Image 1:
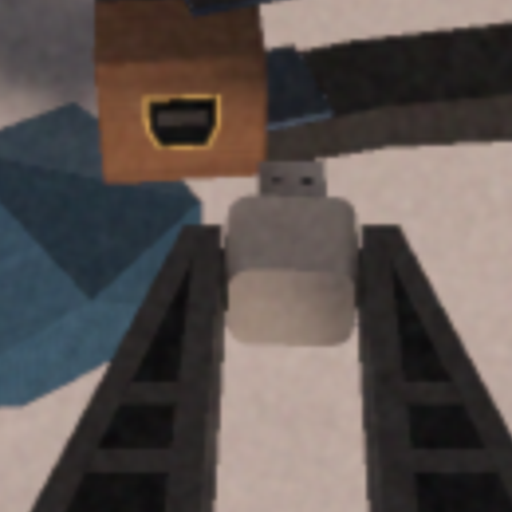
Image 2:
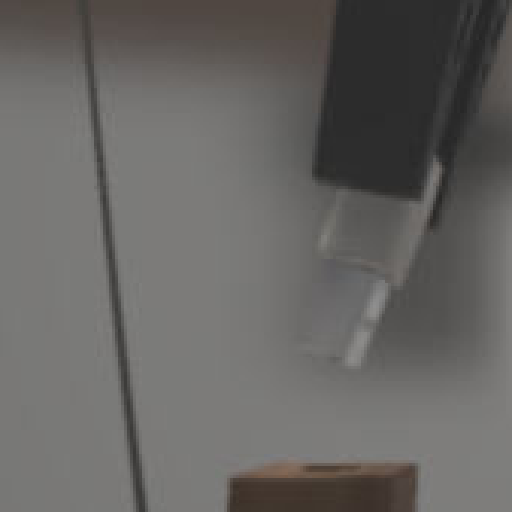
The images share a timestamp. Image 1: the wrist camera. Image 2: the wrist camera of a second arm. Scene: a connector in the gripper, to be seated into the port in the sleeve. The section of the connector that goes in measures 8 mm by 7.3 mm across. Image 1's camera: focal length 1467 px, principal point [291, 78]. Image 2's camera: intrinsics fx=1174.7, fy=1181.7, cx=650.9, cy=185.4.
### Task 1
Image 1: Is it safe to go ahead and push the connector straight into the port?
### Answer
No. Tilt the connector's back end 4° right and 19° away from the camera, pivoting on its tip. Shift the connector 12.8 mm left and 0.7 mm away from the camera. Then guide it straight in.
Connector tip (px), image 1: [291, 188]
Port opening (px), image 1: [182, 122]
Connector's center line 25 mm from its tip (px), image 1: [291, 288]
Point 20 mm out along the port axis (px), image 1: [188, 231]
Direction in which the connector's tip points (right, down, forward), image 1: [0.00, -0.35, 0.94]
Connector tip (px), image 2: [325, 356]
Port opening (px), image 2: [330, 468]
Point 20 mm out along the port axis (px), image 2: [337, 322]
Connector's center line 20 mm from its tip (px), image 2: [382, 213]
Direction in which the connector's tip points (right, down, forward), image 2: [-0.31, 0.92, -0.25]
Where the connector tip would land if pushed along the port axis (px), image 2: [319, 477]
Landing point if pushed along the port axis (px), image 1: [280, 109]
